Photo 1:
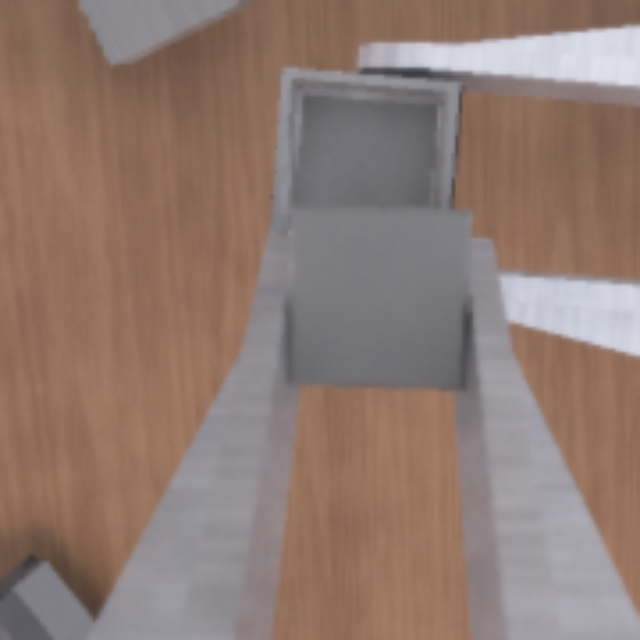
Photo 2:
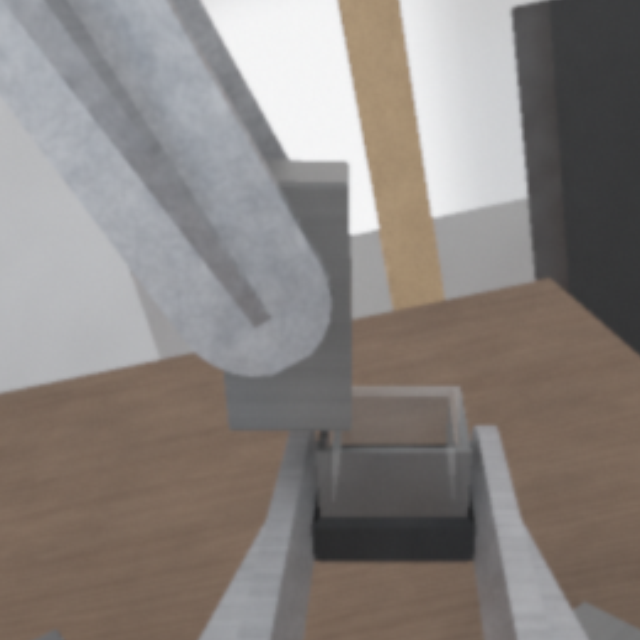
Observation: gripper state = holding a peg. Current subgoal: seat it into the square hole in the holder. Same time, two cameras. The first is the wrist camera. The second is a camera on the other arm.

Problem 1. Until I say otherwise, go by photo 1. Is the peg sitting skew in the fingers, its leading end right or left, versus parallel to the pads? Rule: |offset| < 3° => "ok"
ok
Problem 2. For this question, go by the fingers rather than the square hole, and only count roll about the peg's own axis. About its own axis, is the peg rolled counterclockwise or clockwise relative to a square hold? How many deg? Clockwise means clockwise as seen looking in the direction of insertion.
Clockwise, 1°
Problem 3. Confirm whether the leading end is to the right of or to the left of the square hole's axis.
Right
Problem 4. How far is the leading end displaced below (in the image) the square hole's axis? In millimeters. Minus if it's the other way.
18.2
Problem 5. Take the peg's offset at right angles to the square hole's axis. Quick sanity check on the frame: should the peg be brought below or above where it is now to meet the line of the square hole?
Above
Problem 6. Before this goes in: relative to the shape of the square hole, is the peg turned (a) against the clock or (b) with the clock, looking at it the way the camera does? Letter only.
a
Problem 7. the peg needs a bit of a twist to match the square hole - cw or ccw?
cw
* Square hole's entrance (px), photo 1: (364, 164)
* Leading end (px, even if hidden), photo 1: (380, 285)
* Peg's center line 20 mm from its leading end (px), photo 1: (379, 291)
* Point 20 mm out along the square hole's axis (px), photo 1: (362, 157)
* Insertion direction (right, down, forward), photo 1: [-0.01, -0.09, 1.00]
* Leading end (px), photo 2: (294, 406)
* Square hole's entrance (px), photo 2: (393, 416)
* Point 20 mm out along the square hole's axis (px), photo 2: (393, 314)
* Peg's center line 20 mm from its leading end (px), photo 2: (289, 298)
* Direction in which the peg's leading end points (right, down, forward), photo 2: [-0.02, 0.86, 0.51]
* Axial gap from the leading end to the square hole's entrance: 4.1 mm
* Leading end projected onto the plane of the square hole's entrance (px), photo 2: (296, 426)
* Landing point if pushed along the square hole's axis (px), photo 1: (380, 284)
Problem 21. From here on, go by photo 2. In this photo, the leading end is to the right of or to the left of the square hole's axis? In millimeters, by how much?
Left, 18.2 mm
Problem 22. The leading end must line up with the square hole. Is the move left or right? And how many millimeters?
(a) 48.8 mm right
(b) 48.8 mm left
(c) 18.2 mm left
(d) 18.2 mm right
d
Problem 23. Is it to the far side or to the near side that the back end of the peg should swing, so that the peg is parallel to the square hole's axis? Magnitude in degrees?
0°
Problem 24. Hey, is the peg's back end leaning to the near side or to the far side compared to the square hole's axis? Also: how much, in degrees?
0°
